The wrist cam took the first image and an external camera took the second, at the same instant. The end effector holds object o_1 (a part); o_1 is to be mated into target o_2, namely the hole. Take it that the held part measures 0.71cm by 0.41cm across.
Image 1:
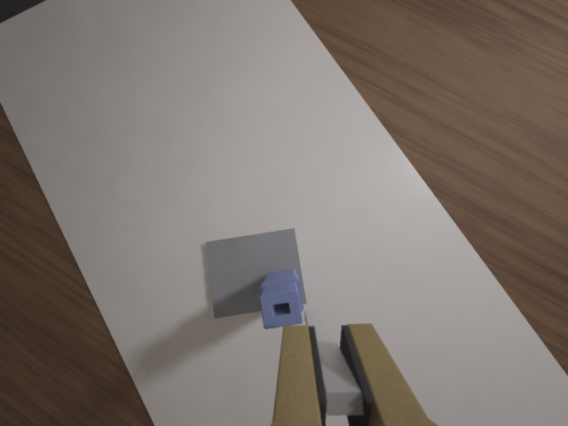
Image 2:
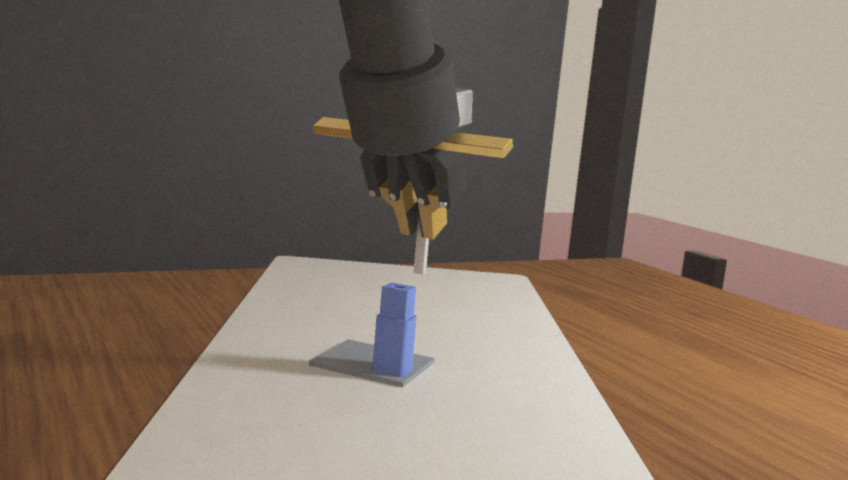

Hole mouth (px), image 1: [281, 309]
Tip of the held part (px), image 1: [312, 314]
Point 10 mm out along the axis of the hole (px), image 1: [280, 317]
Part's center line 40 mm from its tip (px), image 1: [334, 375]
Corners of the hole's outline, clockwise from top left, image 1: [272, 305], [288, 302], [290, 313], [273, 316]
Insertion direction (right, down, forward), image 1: [0.01, 0.13, 0.99]
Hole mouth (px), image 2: [399, 286]
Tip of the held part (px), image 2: [419, 273]
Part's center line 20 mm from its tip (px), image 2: [422, 243]
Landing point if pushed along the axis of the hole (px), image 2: [418, 290]
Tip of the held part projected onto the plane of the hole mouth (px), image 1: [309, 306]

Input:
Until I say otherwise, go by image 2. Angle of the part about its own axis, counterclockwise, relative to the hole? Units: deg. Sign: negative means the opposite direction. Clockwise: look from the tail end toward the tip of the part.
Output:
-7

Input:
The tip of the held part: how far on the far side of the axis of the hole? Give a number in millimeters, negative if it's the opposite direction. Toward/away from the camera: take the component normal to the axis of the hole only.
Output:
-5.7

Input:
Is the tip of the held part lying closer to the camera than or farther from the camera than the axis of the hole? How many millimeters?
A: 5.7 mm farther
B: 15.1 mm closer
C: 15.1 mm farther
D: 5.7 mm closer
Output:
D
